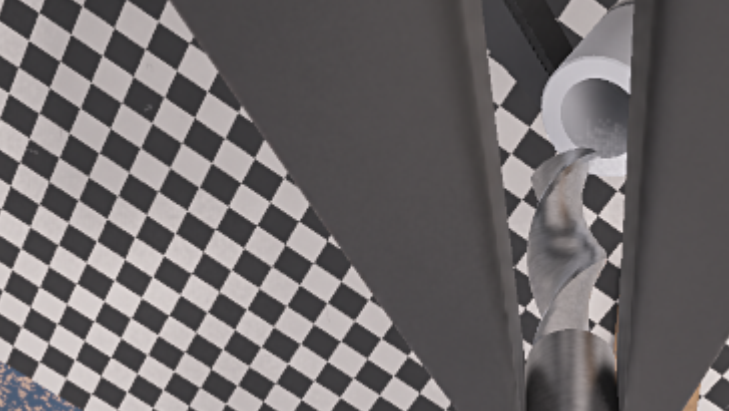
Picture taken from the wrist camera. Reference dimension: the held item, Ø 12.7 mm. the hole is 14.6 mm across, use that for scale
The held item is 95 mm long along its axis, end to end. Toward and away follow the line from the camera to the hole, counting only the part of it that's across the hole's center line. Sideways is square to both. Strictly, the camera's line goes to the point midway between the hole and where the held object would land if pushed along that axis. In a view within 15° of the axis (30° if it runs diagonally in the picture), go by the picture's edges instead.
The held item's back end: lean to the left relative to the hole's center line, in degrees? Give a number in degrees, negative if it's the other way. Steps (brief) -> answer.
Leading end at (563, 167)
50 mm back along its center line: (570, 349)
If it were straight, that would be at (446, 323)
The difference has a component of 113.8 px to the right
At about 7.01 px/mm, that's 113.8 / 7.01 = 16.2 mm
Its back end leans asin(16.2 / 50) = 19° that way, so its leading end points to the left
Answer: -19
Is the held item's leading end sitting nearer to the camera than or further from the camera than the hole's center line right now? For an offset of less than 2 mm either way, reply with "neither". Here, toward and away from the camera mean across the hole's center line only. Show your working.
Leading end at (563, 167), hole at (600, 118)
Gap along the axis ≈ 9.4 mm
Pushed straight in, it lands at (581, 144)
Its miss has a component of 31.3 px further from the camera
Scale that way ≈ 5.0 px/mm
Offset = 31.3 / 5.0 = 6.3 mm
Answer: further
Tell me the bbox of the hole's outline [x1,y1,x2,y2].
[560, 78, 640, 158]
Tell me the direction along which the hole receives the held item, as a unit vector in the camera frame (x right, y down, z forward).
[0.33, -0.61, 0.72]
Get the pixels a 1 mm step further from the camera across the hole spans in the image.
5.1
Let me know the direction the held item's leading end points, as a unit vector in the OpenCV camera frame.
[-0.03, -0.68, 0.73]
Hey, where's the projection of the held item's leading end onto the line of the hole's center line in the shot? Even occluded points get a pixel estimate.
(582, 142)
